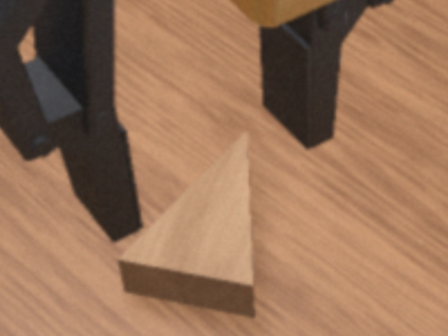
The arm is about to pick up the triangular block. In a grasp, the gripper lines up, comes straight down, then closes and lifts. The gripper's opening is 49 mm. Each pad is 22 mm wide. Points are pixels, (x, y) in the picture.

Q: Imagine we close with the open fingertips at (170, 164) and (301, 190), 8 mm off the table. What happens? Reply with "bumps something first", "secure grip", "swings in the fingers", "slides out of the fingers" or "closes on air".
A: secure grip
